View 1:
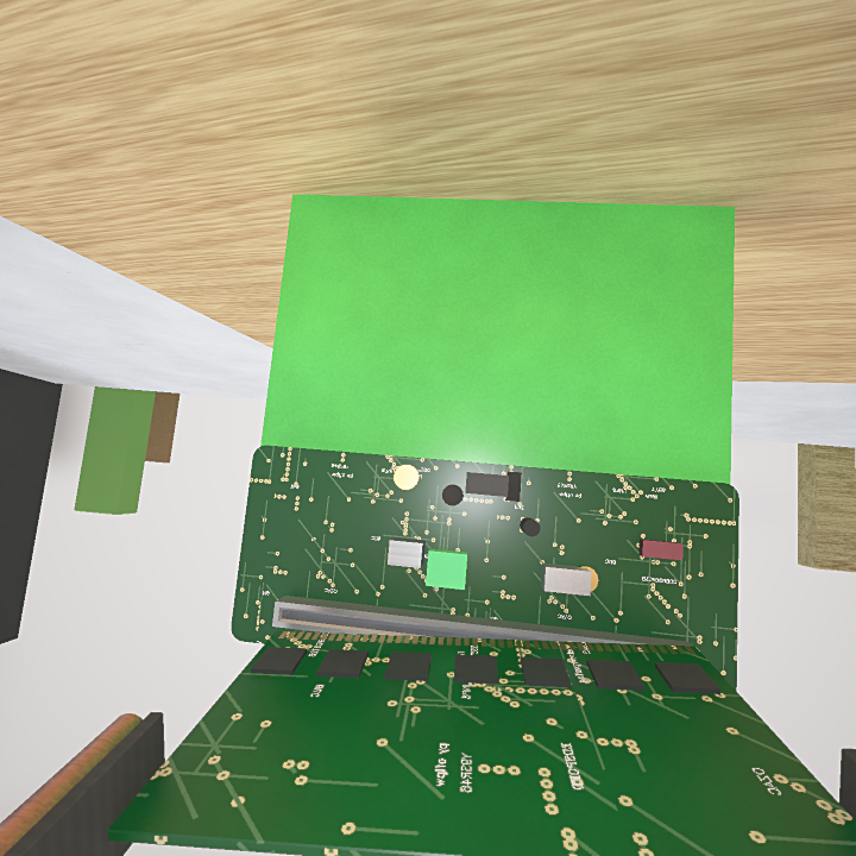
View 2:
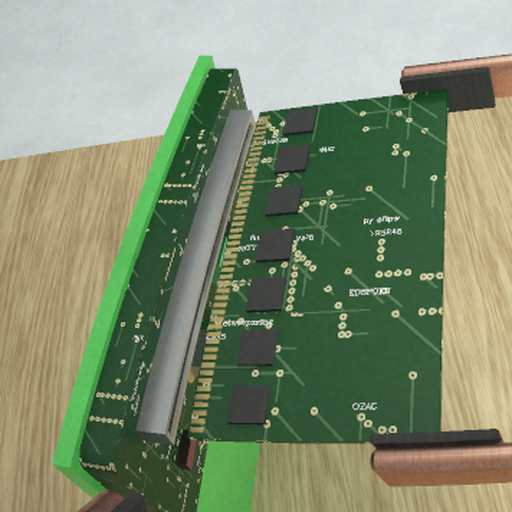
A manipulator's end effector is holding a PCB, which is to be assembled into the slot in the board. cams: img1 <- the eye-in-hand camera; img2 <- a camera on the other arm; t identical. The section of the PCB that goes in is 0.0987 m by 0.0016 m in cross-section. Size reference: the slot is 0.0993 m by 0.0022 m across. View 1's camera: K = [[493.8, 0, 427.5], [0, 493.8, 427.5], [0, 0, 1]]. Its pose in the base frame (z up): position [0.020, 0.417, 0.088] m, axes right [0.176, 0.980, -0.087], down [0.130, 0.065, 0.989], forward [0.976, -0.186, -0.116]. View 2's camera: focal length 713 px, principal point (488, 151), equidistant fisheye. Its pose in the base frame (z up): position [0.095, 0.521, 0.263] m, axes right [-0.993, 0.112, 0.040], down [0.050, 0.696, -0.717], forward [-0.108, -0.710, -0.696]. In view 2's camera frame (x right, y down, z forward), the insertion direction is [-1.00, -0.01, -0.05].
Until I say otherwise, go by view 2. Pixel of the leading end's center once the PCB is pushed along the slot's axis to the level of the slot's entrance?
(214, 253)
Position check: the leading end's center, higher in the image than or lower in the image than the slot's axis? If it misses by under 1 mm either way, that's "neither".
neither
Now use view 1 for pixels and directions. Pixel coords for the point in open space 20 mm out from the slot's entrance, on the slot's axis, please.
(478, 667)
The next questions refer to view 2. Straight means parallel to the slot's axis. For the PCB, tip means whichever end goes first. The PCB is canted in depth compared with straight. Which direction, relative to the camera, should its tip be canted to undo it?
Toward the camera
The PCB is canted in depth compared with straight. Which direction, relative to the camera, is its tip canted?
Away from the camera
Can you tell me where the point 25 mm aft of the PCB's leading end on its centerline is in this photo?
(316, 247)
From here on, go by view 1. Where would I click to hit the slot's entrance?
(477, 637)
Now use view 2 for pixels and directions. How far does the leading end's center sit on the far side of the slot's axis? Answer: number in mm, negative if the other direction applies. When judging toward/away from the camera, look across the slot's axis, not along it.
0.1
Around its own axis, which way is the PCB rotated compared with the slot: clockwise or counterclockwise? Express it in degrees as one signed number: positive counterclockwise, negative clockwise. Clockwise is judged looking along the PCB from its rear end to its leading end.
4
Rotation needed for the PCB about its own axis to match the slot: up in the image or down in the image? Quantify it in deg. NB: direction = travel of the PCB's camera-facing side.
4° up
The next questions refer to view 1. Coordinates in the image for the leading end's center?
(478, 641)
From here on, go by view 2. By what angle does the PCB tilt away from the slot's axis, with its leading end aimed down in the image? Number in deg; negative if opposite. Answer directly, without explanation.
5
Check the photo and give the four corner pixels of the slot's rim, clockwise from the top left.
(250, 123), (251, 129), (174, 425), (171, 421)
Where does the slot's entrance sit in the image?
(214, 253)
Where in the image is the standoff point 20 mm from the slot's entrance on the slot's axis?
(289, 255)
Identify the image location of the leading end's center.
(225, 254)
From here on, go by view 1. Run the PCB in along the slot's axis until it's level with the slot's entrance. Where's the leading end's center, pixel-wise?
(477, 637)
